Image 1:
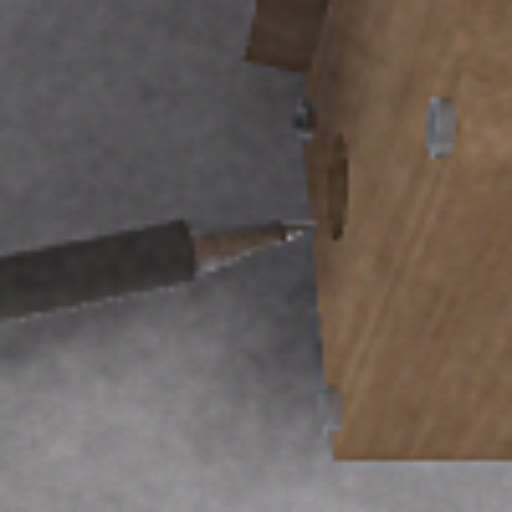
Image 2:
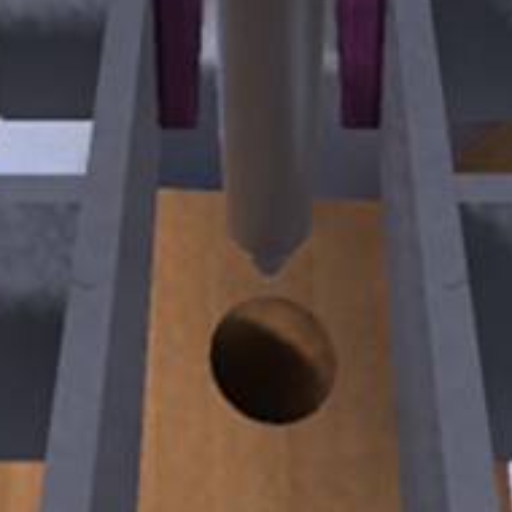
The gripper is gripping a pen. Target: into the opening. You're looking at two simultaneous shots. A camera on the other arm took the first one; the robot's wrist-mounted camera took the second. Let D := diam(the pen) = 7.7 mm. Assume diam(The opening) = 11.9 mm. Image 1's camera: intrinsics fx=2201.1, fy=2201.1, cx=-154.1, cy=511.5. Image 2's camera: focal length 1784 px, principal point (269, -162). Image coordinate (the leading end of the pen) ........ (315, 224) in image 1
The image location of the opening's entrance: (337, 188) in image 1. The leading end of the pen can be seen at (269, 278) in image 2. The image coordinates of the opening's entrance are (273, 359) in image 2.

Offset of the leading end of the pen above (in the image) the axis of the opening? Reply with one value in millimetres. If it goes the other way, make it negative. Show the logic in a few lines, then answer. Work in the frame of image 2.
Leading end at (269, 278), opening at (273, 359)
Gap along the axis ≈ 1.3 mm
Pushed straight in, it lands at (266, 283)
Its miss has a component of 75.0 px up in the image
Scale that way ≈ 10.58 px/mm
Offset = 75.0 / 10.58 = 7.1 mm
Final answer: 7.1
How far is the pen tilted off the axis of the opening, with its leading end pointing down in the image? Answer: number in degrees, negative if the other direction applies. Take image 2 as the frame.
-1
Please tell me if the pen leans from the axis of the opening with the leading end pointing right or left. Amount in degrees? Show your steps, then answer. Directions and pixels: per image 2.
Leading end at (269, 278)
30 mm back along its center line: (269, 144)
If it were straight, that would be at (354, 142)
The difference has a component of 83.4 px left
At about 12.34 px/mm, that's 83.4 / 12.34 = 6.8 mm
Its tail end leans asin(6.8 / 30) = 13° that way, so its leading end points right
Final answer: Right, 13°
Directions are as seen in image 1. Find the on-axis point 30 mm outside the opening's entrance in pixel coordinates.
(71, 190)
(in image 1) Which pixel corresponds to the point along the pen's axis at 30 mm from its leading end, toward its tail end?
(65, 276)
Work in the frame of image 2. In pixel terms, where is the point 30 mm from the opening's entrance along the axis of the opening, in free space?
(360, 233)
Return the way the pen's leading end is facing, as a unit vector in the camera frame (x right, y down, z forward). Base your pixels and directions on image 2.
[0.00, 0.56, 0.83]
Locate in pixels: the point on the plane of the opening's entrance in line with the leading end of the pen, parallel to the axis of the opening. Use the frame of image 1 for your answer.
(326, 224)
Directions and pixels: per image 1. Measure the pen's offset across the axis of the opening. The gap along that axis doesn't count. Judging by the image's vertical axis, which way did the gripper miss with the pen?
Down
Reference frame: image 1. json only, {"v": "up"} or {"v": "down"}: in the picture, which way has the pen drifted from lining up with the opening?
{"v": "down"}
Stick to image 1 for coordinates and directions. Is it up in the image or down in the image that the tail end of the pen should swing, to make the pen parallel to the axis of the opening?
Up
